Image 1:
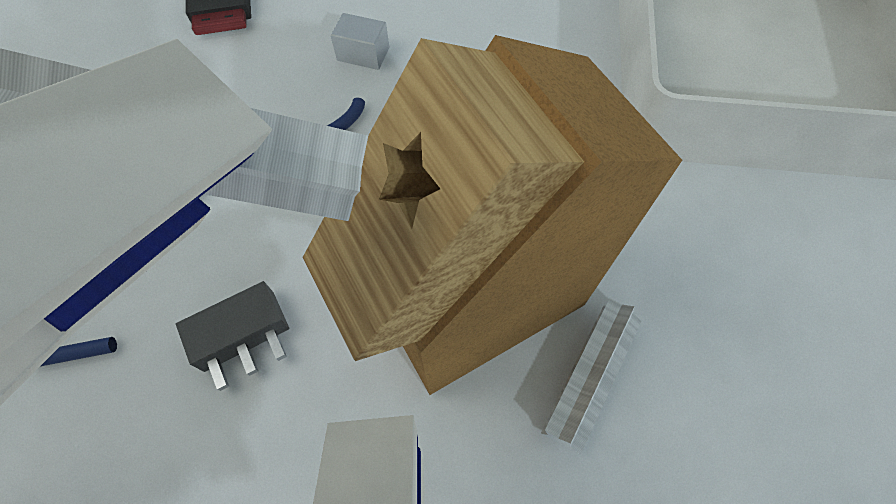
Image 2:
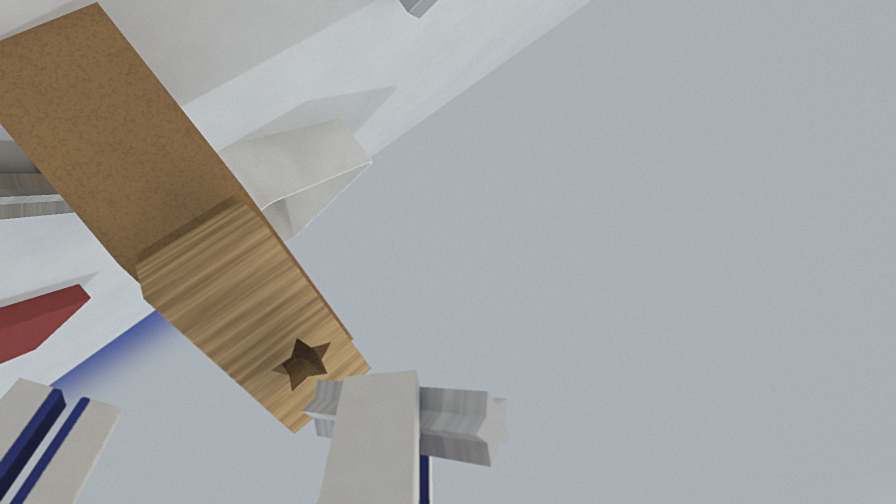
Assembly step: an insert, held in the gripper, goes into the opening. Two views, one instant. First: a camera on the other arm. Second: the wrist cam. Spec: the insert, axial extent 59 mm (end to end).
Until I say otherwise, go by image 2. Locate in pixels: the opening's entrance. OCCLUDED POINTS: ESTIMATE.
[304, 363]

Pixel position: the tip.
[323, 405]

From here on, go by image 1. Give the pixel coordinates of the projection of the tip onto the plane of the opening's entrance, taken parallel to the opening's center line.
[422, 172]

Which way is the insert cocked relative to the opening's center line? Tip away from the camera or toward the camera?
toward

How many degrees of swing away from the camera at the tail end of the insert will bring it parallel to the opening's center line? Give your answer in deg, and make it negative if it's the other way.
-28

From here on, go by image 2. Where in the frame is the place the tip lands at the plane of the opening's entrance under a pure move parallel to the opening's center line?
[304, 376]

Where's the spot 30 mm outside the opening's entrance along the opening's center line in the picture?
[344, 421]

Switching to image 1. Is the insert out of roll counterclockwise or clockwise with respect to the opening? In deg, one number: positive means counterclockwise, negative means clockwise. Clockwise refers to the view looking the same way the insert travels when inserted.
-11

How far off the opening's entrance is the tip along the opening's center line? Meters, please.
0.0158 m

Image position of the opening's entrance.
[405, 178]

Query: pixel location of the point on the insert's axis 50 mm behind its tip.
[32, 105]

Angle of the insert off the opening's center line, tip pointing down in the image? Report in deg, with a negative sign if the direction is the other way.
14

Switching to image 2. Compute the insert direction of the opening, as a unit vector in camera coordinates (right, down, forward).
[-0.60, -0.35, 0.71]

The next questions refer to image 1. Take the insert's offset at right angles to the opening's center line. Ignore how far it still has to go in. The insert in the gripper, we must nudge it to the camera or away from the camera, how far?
Away from the camera, 5.2 mm.

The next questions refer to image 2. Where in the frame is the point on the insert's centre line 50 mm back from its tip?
[462, 422]

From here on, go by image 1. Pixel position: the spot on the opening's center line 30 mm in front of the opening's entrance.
[270, 184]

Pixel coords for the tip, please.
[357, 175]
